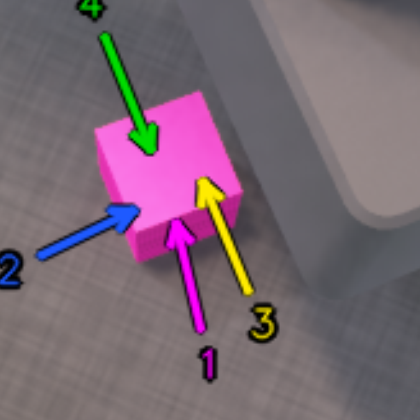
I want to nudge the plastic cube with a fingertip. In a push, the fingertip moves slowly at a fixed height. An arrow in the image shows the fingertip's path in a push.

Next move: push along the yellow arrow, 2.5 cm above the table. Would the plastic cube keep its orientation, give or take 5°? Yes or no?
No

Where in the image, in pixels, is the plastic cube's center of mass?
(167, 180)

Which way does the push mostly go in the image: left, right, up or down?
up

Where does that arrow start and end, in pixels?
From (248, 291) to (203, 182)
